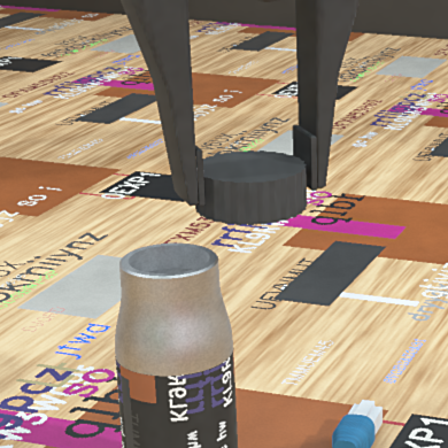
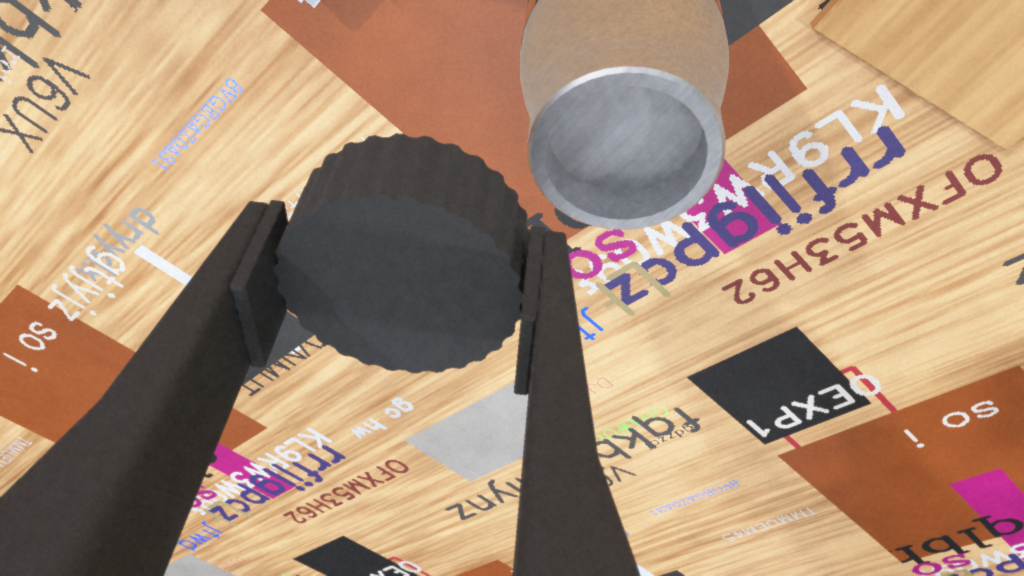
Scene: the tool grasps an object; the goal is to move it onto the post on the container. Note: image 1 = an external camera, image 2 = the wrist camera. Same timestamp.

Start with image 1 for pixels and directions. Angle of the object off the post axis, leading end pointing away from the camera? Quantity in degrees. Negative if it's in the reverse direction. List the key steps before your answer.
Leading end at [251, 206]
10 mm back along its center line: [250, 179]
If it were straight, that would be at [250, 179]
The difference has a component of 0.0 px nearer to the camera
At about 0.85 px/mm, that's 0.0 / 0.85 = 0.0 mm
Its tail end leans asin(0.0 / 10) = 0° that way
Answer: 0
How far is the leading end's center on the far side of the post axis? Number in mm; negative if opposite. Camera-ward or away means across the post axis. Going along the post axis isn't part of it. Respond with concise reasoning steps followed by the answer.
Image 1: leading end at [251, 206], post at [169, 258]
Image 2: leading end at [415, 230], post at [624, 157]
Let g be the gap along the axis, d the offset away from image 1's camera, and s the offset to the right in image 1
s ≈ 28.8 mm
In image 1 it looks 16.7 mm out along the axis: 0.94 g + 0.35 d - 0.01 s = 16.7
In image 2 it looks 10.6 mm out along the axis: 0.58 g + 0.72 d - 0.37 s = 10.6
Solving: g = 10.1 mm, d = 21.4 mm
Answer: 21.4
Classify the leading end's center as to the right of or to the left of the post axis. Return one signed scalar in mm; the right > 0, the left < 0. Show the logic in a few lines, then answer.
Leading end at [251, 206], post at [169, 258]
Gap along the axis ≈ 10.3 mm
Pushed straight on, it lands at [252, 234]
Its miss has a component of 84.5 px to the right
Scale that way ≈ 2.93 px/mm
Offset = 84.5 / 2.93 = 28.8 mm
Answer: 28.8
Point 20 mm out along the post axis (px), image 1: [165, 202]
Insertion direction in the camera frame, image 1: [-0.02, 0.93, 0.36]
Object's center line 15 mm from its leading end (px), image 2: [399, 293]
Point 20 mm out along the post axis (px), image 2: [626, 235]
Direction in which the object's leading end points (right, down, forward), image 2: [0.09, -0.70, 0.71]
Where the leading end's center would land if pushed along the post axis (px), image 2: [425, 193]
